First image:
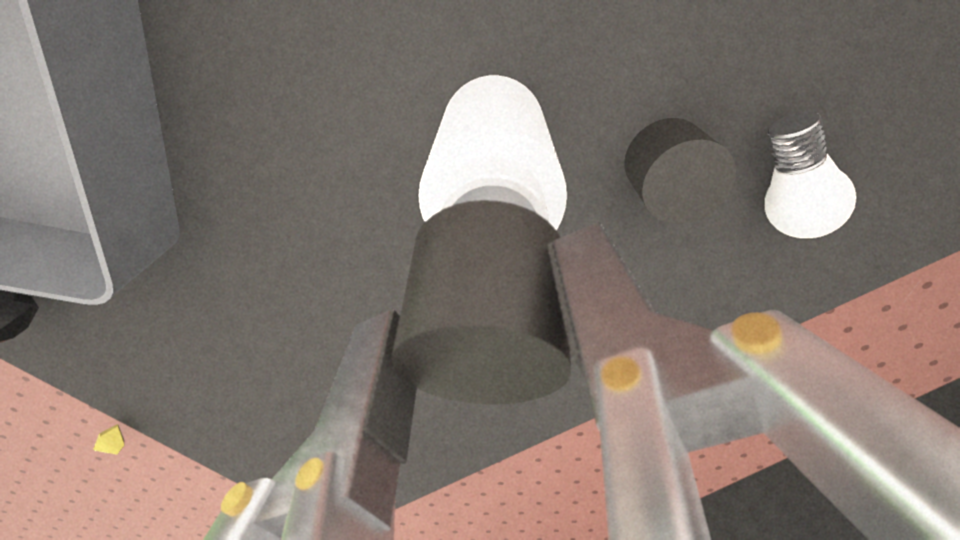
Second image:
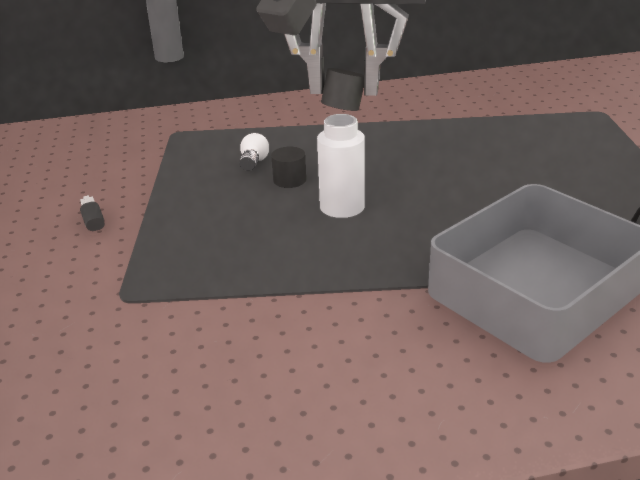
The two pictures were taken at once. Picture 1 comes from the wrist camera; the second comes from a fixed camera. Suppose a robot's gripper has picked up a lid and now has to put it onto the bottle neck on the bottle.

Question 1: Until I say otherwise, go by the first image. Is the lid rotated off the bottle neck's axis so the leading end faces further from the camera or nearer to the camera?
nearer

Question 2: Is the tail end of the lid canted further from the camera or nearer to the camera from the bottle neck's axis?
further

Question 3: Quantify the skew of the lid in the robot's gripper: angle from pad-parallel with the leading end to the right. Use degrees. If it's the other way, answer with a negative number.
+11

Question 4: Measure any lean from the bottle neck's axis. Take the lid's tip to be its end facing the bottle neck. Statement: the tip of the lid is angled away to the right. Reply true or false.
true

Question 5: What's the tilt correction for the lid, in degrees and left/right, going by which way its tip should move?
2° left

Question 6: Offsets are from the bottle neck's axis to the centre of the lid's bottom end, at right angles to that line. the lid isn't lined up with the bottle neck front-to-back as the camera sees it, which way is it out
forward, toward the camera

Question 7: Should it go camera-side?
No.
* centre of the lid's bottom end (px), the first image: [488, 252]
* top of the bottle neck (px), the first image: [492, 229]
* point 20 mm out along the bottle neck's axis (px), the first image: [491, 273]
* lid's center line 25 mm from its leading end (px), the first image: [481, 354]
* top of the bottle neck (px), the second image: [340, 120]
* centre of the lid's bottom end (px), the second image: [339, 106]
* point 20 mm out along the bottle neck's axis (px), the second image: [340, 98]
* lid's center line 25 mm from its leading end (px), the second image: [346, 76]
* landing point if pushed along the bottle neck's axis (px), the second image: [340, 121]
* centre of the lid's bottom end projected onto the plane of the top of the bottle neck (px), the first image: [489, 224]

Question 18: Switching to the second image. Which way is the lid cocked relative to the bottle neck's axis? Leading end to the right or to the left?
left

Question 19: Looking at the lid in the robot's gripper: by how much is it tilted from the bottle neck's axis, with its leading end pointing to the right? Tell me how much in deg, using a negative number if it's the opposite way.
-13
